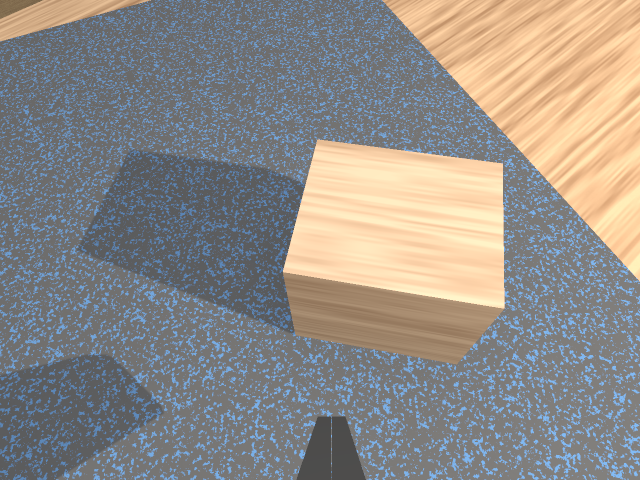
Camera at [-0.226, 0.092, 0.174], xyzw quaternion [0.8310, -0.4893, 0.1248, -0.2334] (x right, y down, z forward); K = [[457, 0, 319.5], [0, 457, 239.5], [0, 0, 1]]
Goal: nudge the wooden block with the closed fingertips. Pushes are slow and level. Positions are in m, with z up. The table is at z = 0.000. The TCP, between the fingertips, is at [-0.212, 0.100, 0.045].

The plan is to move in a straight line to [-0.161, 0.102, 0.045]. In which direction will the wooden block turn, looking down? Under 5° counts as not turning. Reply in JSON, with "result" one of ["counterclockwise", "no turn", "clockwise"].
{"result": "counterclockwise"}

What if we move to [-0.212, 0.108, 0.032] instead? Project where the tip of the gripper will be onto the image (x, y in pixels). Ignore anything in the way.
[305, 429]

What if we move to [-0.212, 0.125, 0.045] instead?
[251, 391]

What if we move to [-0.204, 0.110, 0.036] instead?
[312, 397]

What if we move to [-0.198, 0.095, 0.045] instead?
[371, 403]

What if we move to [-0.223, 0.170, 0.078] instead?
[37, 303]
